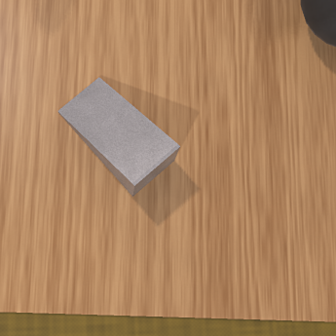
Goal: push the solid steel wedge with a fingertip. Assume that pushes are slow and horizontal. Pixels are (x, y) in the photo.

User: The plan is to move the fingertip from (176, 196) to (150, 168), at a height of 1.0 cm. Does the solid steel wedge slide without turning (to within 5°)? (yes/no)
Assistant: yes
